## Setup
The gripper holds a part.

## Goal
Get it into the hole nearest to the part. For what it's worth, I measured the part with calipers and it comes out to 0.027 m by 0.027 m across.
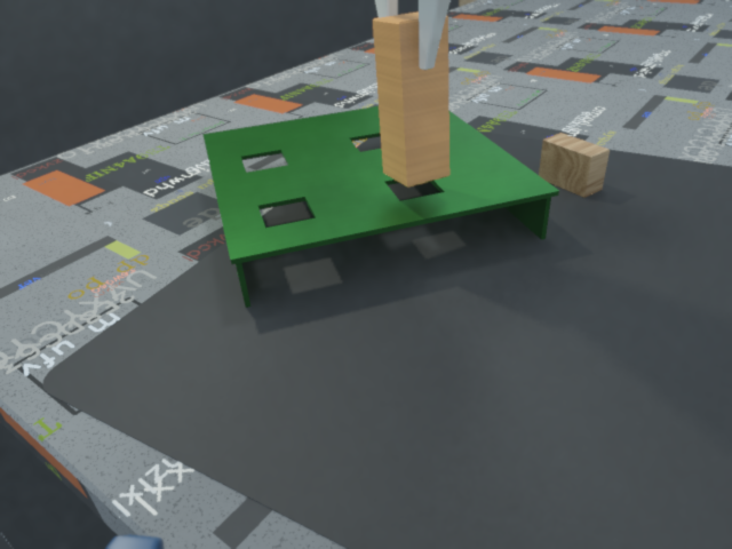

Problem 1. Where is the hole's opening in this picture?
[413, 186]
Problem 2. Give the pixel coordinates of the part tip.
[416, 175]
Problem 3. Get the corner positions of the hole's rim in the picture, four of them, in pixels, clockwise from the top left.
[384, 181], [426, 173], [445, 192], [400, 201]
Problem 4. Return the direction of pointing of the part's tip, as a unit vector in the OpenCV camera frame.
[0.08, 0.87, 0.49]
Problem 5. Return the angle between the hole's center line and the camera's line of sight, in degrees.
64
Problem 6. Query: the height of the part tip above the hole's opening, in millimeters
13
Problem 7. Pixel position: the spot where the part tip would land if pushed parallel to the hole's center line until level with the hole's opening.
[416, 196]
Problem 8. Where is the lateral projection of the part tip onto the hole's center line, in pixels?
[413, 166]
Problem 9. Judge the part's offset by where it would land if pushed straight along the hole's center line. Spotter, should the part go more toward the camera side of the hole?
No
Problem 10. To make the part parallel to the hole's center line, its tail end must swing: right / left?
Right
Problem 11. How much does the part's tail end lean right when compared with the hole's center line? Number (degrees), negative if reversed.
-2
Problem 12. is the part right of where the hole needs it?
yes
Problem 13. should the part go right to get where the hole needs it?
no
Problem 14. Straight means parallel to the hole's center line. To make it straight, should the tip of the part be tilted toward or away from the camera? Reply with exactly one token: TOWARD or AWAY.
AWAY
